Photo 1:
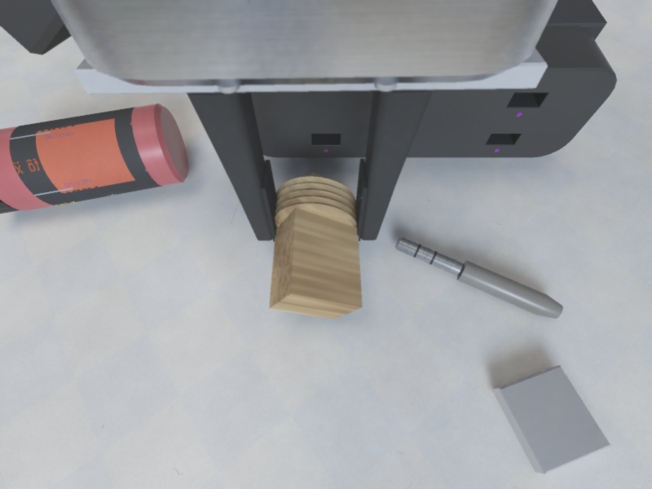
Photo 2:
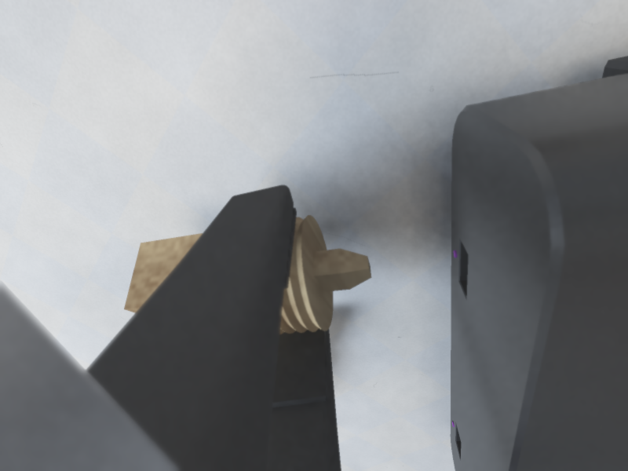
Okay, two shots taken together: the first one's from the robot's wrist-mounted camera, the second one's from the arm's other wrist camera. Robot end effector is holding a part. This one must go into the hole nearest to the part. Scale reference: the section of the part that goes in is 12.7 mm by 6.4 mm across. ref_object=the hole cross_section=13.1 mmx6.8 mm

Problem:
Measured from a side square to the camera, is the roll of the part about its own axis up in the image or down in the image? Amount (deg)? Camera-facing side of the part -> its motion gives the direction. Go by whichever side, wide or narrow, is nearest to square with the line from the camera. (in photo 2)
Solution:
22 degrees up
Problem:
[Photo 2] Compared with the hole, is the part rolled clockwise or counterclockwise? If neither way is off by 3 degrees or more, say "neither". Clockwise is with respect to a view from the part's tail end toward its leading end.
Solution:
Clockwise
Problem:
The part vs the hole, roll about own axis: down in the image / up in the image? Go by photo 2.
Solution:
Down
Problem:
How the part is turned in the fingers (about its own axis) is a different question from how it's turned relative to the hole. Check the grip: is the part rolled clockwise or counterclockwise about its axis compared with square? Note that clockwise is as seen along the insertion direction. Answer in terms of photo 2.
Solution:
Clockwise
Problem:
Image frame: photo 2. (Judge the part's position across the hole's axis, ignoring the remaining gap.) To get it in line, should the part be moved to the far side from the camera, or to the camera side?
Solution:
To the far side from the camera, 2.4 mm.
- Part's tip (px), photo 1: (317, 176)
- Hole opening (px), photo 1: (326, 139)
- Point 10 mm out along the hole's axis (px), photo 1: (325, 156)
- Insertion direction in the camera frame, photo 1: [0.02, -0.89, 0.46]
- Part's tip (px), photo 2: (369, 267)
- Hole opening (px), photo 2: (463, 269)
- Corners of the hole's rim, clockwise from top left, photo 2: (459, 239), (468, 255), (466, 298), (458, 281)
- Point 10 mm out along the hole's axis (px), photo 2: (419, 273)
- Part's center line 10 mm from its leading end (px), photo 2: (330, 271)
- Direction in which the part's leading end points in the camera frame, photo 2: [0.96, -0.13, -0.23]
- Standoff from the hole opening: 21.9 mm
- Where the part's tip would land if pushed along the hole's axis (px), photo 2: (463, 257)
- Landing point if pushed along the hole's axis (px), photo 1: (318, 139)
